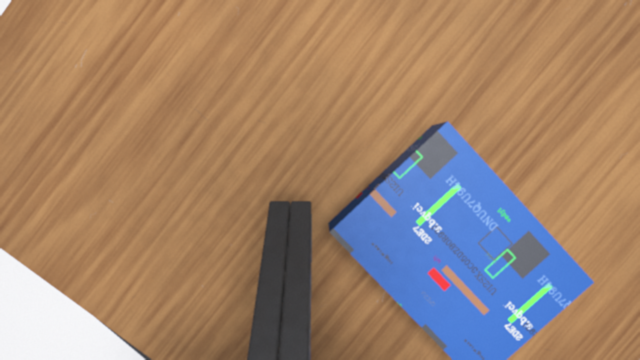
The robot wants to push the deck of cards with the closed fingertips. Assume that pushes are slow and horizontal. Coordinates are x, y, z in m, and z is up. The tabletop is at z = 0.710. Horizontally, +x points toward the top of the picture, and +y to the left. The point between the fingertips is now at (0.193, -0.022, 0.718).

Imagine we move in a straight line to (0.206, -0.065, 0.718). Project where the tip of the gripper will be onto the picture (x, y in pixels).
(403, 184)

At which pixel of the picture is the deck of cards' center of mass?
(453, 251)

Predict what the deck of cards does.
It slides, and turns clockwise by about 20° (seen from above).

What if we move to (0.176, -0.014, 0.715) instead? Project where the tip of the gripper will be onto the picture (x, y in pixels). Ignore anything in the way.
(272, 257)

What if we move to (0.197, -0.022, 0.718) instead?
(291, 206)

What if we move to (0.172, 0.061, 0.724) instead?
(70, 274)
